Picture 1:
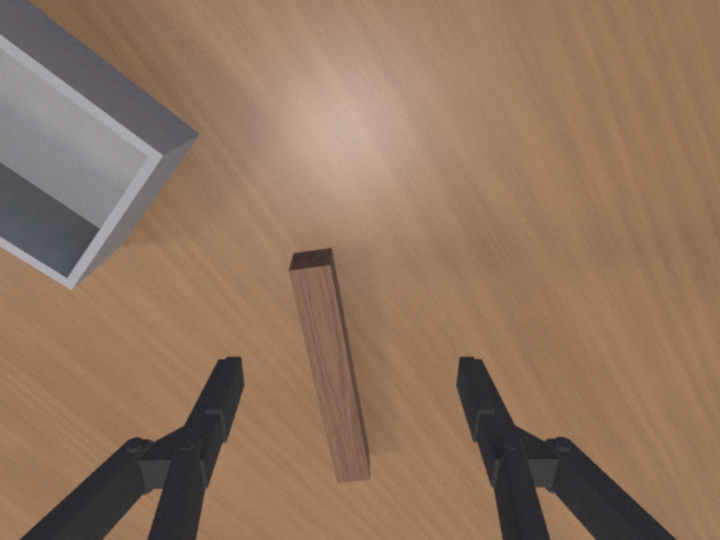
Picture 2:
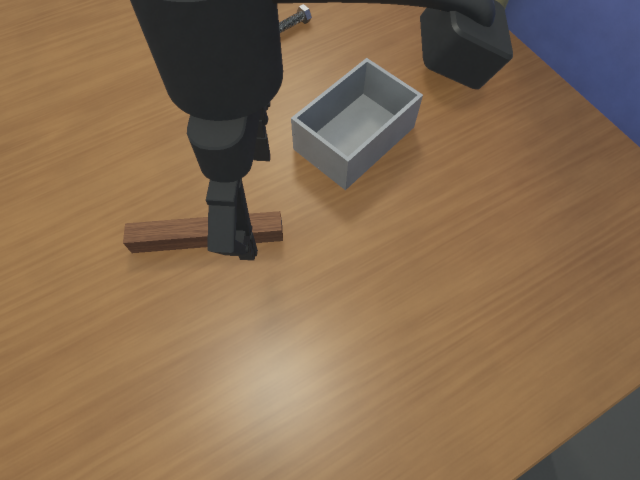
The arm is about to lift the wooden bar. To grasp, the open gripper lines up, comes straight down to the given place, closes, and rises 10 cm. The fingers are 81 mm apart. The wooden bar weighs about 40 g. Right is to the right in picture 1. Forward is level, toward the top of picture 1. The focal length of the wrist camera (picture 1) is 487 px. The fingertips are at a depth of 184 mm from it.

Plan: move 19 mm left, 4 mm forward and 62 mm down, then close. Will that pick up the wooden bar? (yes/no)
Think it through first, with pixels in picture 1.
Open fingertips: [229, 286] and [395, 287]
Their height above the table: 24 mm
Way in: clear.
Between the pads: nothing. They close 2 mm short of it.
Answer: no

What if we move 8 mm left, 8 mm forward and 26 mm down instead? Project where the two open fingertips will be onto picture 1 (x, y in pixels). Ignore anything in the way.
[234, 318] and [427, 318]

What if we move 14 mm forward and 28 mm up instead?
[220, 389] and [478, 389]
